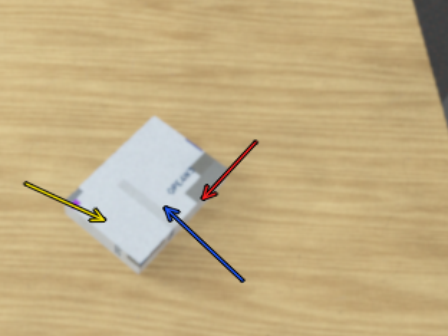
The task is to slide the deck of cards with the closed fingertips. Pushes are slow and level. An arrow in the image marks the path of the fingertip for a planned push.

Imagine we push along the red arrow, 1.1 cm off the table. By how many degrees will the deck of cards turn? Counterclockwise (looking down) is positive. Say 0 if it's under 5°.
-20
